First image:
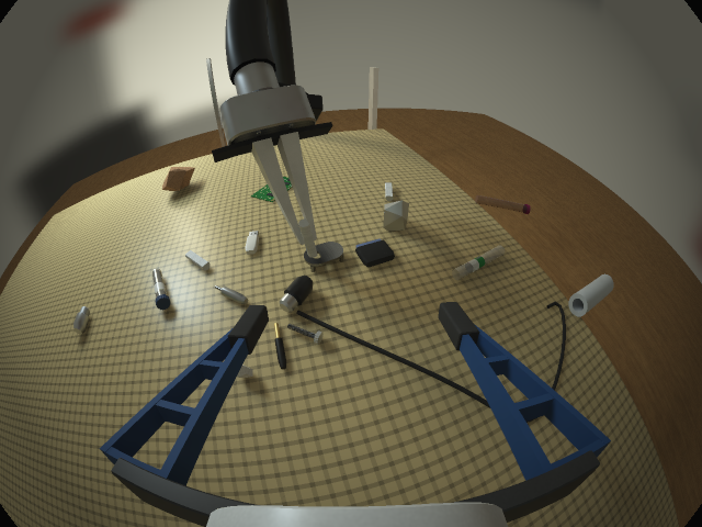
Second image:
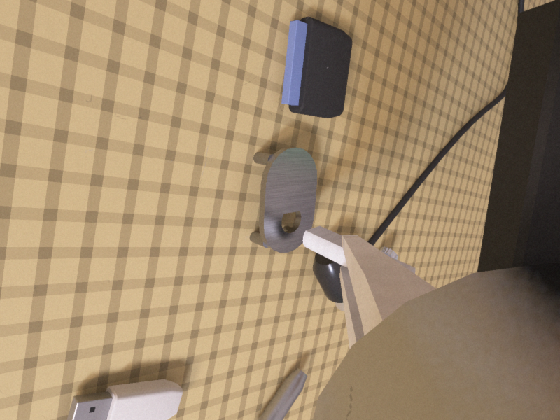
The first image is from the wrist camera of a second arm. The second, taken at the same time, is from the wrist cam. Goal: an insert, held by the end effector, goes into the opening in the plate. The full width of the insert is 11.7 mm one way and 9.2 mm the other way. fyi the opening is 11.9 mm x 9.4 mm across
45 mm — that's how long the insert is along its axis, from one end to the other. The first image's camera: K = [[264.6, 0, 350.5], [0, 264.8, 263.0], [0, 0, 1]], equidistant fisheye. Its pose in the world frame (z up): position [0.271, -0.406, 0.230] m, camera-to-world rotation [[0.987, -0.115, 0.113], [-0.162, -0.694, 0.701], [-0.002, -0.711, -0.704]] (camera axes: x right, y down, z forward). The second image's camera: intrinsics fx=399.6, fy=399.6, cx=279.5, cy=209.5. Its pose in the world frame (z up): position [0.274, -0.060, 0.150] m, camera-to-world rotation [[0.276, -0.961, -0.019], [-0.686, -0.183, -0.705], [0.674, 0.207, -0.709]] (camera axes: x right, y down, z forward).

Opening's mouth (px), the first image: [317, 254]
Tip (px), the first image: [313, 253]
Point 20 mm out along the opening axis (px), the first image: [315, 241]
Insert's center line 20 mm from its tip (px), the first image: [309, 240]
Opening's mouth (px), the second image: [291, 220]
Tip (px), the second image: [311, 235]
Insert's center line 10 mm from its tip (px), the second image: [330, 243]
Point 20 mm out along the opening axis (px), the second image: [326, 231]
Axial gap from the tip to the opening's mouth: 8 mm
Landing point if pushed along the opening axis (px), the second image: [298, 230]
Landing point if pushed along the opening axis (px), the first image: [313, 259]

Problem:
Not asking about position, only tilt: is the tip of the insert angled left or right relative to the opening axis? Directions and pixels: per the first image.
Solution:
Right

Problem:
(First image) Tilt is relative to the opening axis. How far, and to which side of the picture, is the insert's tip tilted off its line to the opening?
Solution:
5.7° to the right

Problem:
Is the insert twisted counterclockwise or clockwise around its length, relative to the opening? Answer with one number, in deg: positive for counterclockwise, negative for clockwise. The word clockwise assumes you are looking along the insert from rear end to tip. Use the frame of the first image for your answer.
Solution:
3.6

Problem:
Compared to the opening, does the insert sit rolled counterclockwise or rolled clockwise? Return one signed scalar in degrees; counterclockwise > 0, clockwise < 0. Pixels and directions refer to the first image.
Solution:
3.6

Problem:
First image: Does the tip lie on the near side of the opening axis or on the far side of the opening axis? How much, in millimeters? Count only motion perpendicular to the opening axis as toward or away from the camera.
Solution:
6 mm to the near side

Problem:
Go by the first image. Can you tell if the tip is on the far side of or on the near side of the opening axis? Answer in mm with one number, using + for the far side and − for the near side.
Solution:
-6

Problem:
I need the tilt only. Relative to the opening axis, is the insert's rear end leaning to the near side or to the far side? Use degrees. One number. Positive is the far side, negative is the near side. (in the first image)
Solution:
-6.1

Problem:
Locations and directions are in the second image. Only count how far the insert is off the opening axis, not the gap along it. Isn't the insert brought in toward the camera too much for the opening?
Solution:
No

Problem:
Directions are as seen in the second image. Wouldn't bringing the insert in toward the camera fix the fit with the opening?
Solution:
Yes

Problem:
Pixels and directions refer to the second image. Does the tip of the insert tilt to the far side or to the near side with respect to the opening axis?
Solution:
Near side

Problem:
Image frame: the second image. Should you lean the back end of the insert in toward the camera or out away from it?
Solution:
toward
